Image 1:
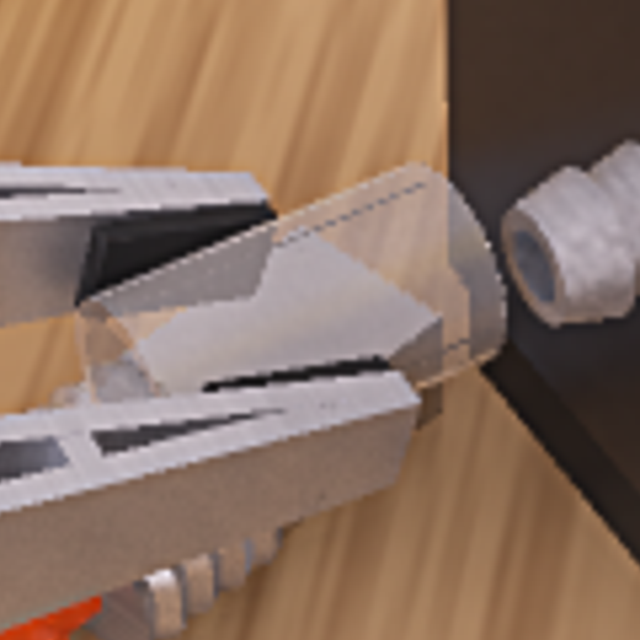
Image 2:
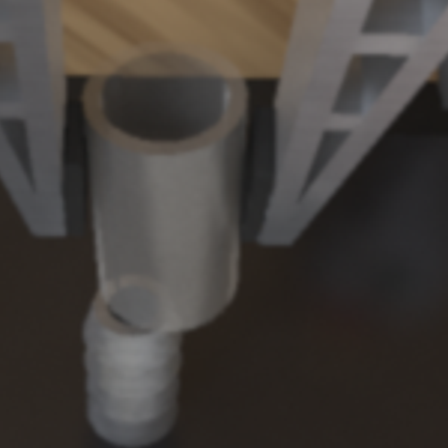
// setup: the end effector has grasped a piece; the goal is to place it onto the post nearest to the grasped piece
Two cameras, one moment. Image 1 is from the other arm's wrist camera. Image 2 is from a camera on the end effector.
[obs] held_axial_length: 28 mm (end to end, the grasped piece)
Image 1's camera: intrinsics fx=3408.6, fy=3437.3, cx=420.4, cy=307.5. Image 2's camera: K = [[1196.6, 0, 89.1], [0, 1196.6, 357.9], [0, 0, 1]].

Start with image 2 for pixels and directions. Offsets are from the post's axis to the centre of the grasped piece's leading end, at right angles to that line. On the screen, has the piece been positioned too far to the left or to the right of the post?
It has been positioned too far to the right.

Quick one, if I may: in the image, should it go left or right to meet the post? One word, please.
left

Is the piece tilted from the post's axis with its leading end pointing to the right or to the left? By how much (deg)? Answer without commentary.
2.3° right

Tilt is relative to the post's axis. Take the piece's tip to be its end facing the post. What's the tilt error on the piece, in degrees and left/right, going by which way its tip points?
2.3° right
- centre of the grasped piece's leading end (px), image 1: (451,259)
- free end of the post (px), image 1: (534,266)
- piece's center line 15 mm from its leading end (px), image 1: (281,333)
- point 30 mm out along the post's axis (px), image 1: (181,414)
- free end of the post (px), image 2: (133,305)
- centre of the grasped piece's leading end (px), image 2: (168,278)
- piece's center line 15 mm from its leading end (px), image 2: (166,189)
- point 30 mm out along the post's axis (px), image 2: (134,116)
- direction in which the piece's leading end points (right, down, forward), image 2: [0.07, 0.57, 0.82]
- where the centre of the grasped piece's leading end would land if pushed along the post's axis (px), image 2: (166,304)
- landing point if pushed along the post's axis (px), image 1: (506,236)
